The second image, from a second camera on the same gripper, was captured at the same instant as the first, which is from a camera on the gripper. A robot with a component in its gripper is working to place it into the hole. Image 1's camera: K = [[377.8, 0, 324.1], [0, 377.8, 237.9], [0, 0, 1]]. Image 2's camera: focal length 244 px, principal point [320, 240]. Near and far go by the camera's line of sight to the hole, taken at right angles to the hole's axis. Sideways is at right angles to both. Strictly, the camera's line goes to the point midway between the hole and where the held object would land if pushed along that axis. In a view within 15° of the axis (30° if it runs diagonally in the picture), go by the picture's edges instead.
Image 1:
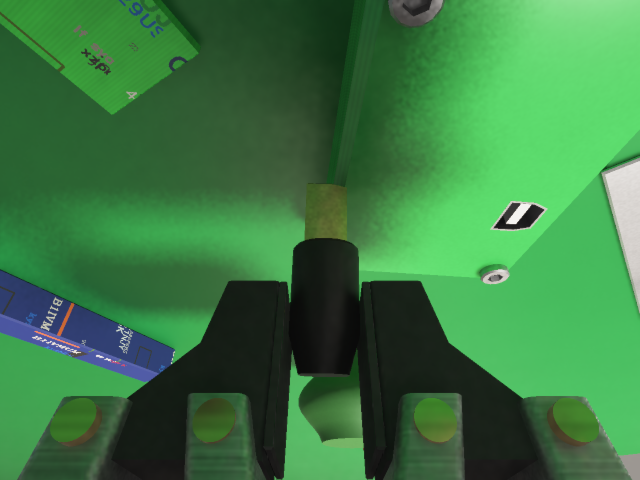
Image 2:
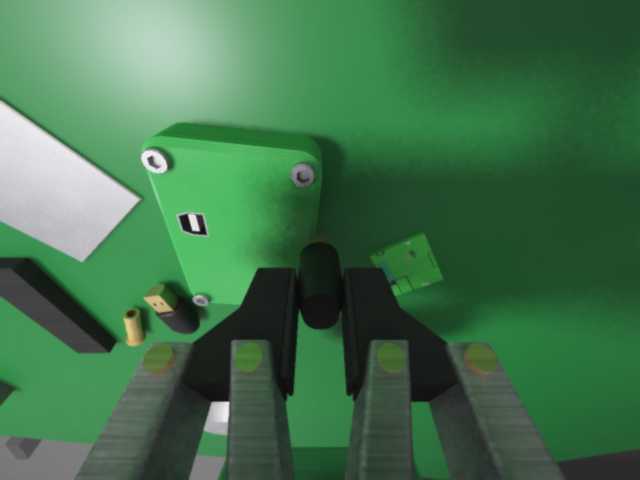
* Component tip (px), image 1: [326, 193]
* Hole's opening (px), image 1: [519, 217]
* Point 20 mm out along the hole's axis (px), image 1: [553, 303]
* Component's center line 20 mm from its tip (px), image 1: [325, 296]
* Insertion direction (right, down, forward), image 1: [0.01, -0.80, 0.60]
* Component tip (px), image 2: [318, 244]
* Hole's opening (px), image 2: [192, 224]
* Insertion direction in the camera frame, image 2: [-0.01, -0.64, 0.77]
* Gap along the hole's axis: 0.001 m
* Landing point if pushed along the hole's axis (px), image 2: [318, 242]
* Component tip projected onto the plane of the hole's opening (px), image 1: [326, 189]

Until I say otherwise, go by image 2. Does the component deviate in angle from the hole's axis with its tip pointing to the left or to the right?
Right

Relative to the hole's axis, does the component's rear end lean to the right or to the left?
Left

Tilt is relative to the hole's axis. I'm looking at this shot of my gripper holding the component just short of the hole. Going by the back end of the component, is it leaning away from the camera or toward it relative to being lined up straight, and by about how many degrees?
Toward the camera, 13°

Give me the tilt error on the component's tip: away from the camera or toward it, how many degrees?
Away from the camera, 13°

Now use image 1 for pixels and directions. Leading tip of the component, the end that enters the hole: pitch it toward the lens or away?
Away

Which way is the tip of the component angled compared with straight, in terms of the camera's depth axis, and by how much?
Toward the camera, 13°
